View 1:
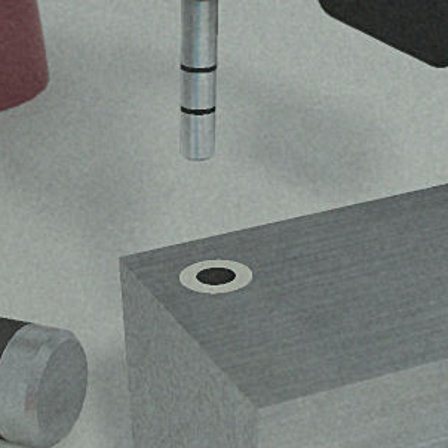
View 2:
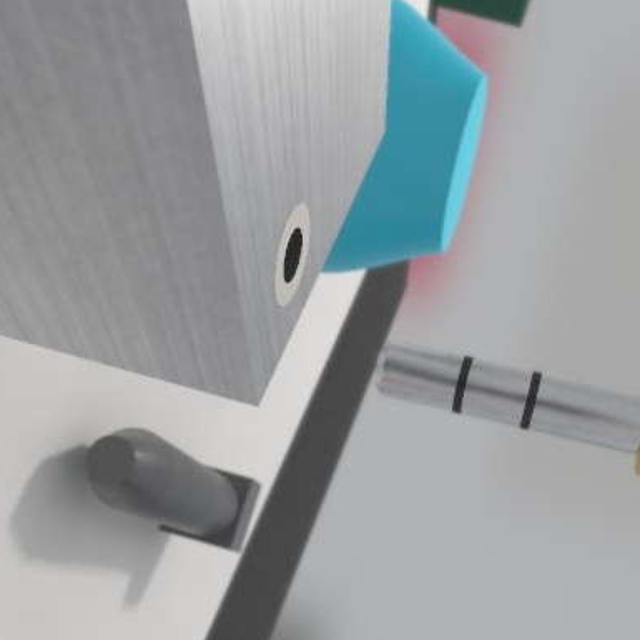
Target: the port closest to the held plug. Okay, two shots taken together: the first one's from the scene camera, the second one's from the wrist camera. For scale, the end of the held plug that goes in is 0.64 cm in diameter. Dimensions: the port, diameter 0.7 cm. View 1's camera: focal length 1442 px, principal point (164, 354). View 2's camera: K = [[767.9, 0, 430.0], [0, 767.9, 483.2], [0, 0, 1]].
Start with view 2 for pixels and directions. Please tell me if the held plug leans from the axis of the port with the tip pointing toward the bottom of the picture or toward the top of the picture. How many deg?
down, 2 degrees

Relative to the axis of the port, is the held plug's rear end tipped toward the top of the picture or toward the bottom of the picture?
up
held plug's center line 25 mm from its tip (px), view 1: (199, 19)
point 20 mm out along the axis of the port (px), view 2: (445, 296)
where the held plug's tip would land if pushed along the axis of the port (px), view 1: (200, 237)
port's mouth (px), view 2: (292, 255)
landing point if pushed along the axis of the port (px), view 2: (242, 328)
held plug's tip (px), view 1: (197, 157)

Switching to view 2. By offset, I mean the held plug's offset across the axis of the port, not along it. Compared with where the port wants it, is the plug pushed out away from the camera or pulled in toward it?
Pulled in

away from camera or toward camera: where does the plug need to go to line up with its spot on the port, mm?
away from camera, 13.2 mm

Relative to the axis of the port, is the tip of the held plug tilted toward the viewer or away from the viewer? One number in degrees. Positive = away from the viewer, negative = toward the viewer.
3
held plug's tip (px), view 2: (380, 365)
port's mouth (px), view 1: (215, 276)

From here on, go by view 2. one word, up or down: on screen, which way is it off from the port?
down

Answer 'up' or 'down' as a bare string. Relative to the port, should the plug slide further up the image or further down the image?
up
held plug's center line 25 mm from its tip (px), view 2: (603, 417)
